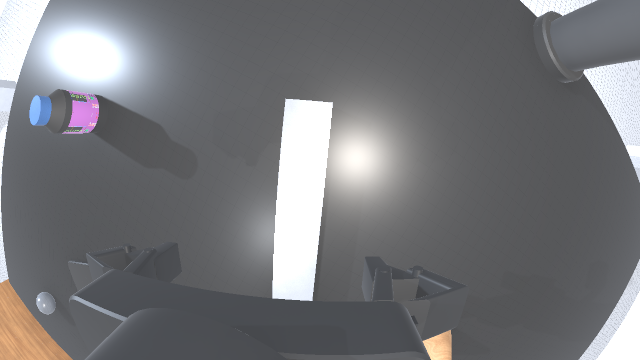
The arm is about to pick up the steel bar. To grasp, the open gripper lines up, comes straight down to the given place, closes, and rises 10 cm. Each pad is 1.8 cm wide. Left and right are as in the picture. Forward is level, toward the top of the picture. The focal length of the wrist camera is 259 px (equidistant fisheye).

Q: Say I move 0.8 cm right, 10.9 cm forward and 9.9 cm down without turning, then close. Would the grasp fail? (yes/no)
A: yes

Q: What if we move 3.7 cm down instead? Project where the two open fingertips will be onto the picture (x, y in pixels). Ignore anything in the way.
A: (206, 235) and (354, 244)

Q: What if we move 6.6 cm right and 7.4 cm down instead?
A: (308, 222) and (430, 224)
